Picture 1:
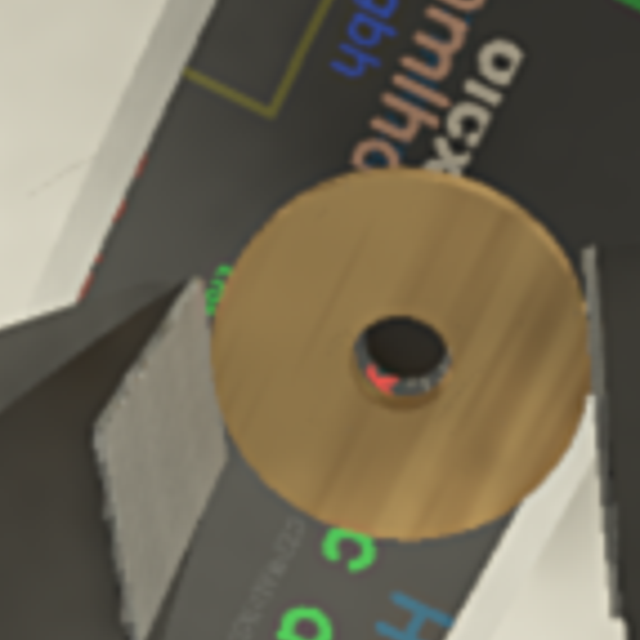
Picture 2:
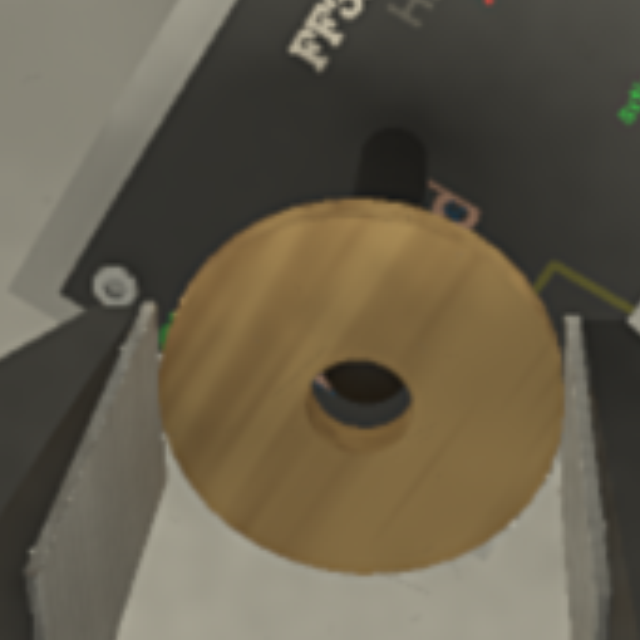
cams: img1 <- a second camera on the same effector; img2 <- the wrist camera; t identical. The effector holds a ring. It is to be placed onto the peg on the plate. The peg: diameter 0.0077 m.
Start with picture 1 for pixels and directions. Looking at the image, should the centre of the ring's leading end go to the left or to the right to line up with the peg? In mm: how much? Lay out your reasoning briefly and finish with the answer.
Leading end at [404, 349], peg at [407, 339]
Gap along the axis ≈ 3.1 mm
Pushed straight on, it lands at [406, 338]
Its miss has a component of 0.5 px to the left
Scale that way ≈ 11.08 px/mm
Offset = 0.5 / 11.08 = 0.0 mm
Final answer: 0.0 mm
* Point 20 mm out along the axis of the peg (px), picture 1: [387, 412]
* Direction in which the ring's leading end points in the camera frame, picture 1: [0.02, -0.21, 0.98]
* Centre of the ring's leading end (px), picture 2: [363, 383]
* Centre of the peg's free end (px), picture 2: [365, 365]
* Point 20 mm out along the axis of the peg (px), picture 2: [349, 486]
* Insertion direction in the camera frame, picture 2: [-0.05, -0.25, 0.97]
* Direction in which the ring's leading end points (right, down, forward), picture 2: [-0.04, -0.25, 0.97]
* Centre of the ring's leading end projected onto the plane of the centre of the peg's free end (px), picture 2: [365, 366]

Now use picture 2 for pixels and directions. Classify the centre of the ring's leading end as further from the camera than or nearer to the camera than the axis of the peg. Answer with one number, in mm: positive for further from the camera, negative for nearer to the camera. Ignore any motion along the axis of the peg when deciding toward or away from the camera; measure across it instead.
0.1

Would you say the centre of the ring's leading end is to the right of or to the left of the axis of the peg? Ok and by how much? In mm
0.0 mm
